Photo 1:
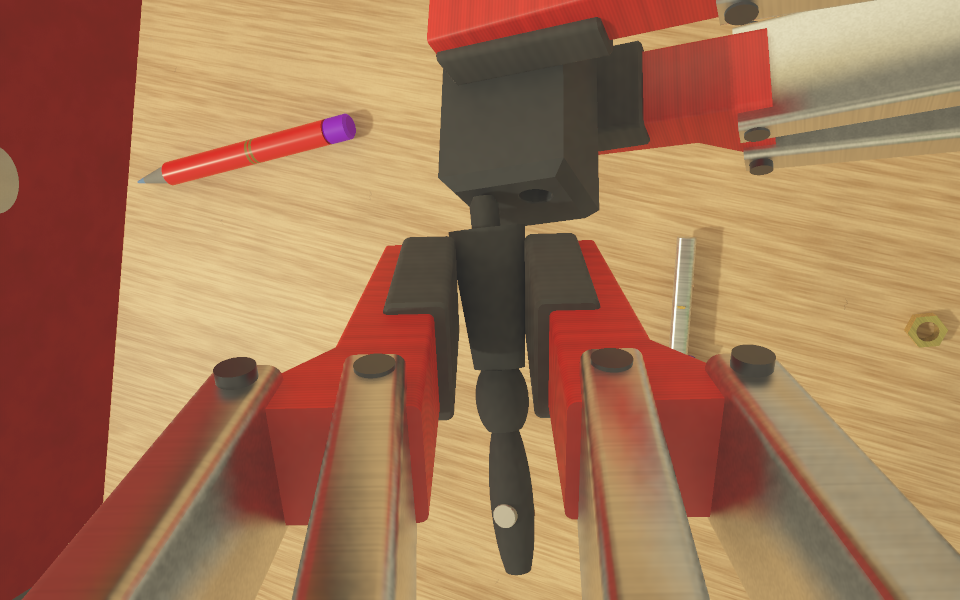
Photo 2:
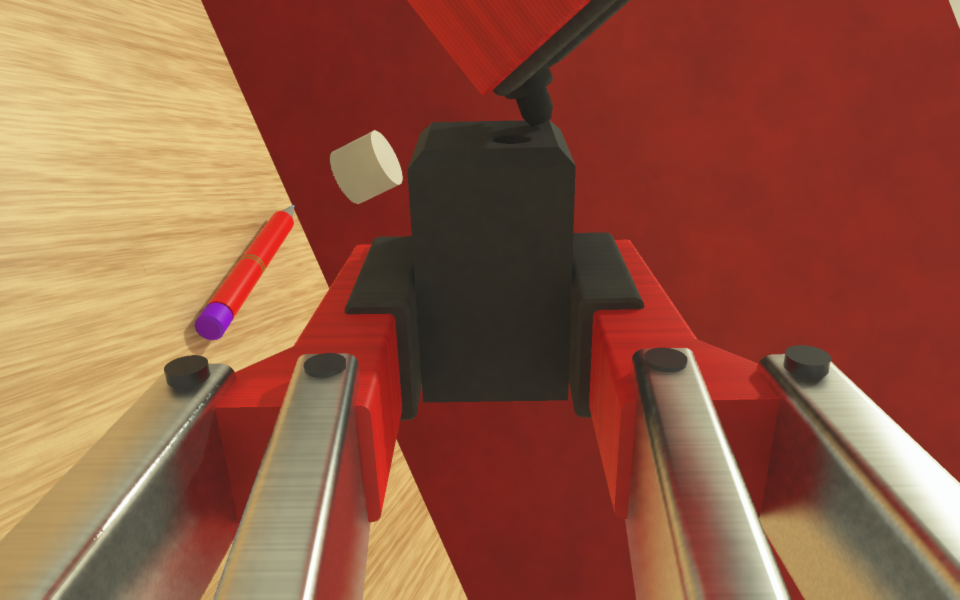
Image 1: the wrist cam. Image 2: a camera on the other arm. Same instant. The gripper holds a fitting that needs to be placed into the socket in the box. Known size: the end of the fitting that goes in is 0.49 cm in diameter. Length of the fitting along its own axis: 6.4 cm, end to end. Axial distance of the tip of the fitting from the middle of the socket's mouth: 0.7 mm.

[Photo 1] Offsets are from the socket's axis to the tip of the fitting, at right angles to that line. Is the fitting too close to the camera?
Yes.

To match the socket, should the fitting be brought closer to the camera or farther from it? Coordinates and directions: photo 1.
Farther

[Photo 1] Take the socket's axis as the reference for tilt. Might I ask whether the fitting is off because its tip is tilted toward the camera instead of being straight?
Yes

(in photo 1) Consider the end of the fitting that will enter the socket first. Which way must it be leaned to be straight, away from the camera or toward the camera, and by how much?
Away from the camera, 19°

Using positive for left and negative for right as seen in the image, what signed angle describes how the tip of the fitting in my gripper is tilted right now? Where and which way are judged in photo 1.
6°

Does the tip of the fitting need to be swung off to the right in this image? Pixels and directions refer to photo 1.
Yes.
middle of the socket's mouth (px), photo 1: (535, 196)
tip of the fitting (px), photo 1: (483, 196)
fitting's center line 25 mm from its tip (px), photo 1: (497, 344)
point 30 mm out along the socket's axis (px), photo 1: (534, 372)
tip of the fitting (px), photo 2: (541, 121)
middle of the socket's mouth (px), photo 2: (511, 138)
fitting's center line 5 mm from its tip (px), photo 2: (529, 89)
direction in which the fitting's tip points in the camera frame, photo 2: [0.37, 0.85, 0.38]
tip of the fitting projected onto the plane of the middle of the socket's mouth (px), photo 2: (541, 126)
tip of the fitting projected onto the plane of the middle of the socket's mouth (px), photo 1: (483, 192)

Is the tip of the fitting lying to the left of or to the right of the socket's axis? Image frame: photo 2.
right

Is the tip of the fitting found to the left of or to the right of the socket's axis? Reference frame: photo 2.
right
